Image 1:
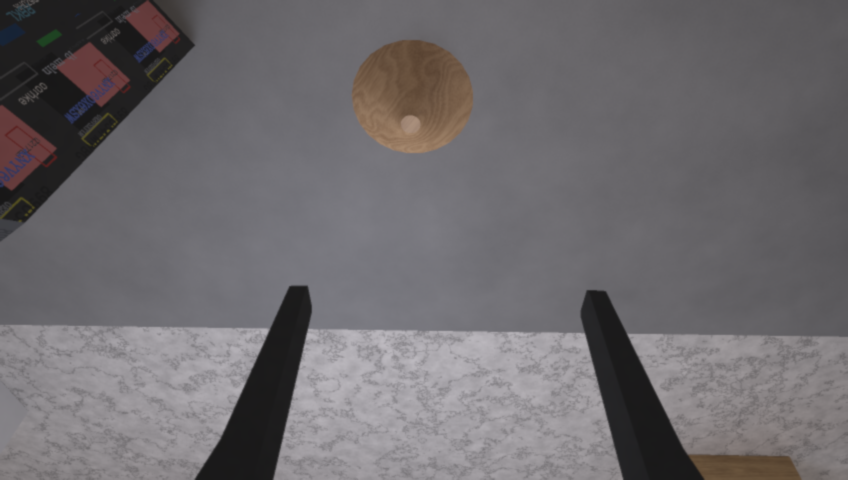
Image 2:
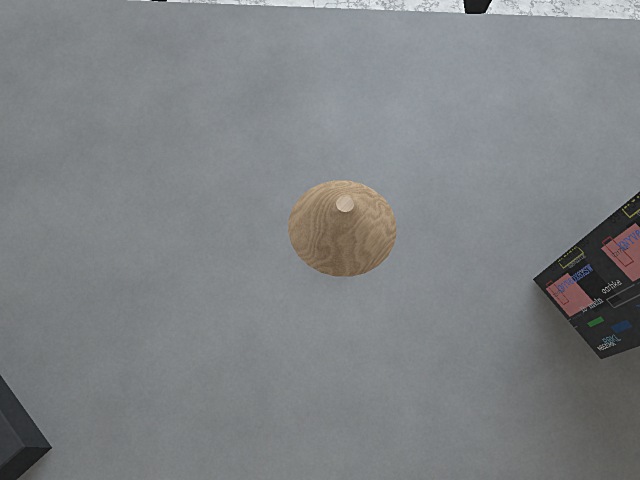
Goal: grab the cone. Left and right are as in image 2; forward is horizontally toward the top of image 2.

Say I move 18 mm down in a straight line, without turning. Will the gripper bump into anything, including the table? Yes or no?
No
